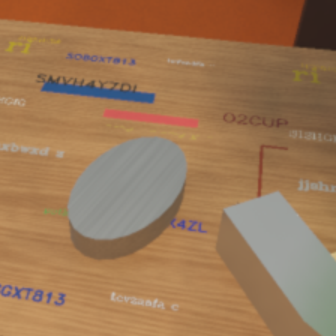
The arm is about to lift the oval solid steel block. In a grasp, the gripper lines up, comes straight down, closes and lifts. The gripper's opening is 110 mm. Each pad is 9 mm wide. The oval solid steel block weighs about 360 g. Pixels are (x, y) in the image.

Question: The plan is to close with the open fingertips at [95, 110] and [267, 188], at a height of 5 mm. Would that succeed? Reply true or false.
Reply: false
